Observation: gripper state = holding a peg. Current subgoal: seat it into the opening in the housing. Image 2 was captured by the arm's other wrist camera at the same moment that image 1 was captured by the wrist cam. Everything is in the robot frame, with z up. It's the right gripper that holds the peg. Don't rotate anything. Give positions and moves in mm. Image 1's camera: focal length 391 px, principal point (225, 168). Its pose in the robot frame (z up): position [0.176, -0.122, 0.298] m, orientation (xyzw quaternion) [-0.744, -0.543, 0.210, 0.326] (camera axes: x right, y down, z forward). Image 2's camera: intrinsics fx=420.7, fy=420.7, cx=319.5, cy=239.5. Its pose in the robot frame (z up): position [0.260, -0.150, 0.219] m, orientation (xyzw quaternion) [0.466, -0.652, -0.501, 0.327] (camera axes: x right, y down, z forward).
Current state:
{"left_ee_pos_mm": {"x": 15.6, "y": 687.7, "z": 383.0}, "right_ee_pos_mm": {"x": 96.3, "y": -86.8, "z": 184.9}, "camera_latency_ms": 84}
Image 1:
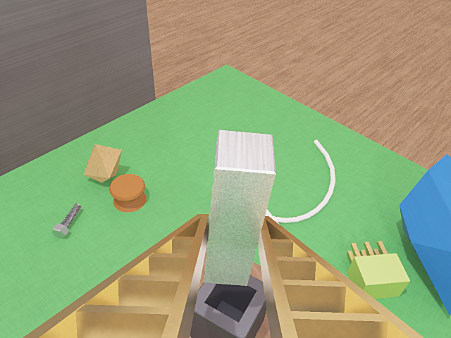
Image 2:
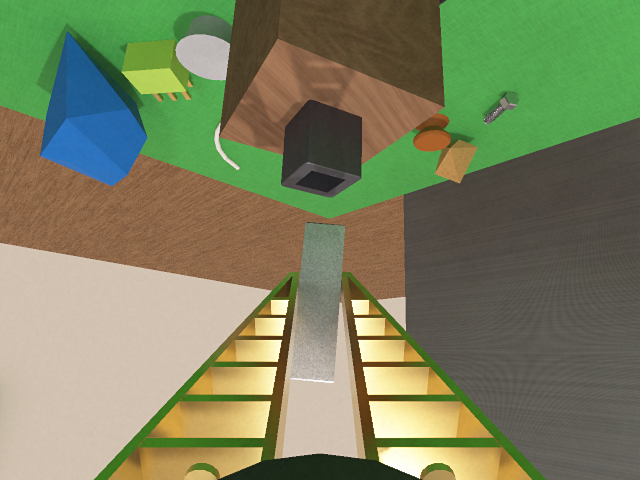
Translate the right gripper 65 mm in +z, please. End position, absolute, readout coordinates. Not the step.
{"x": 96.3, "y": -86.8, "z": 249.9}
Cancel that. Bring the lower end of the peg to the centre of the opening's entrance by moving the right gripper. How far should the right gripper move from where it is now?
{"x": 2.7, "y": 2.3, "z": -21.3}
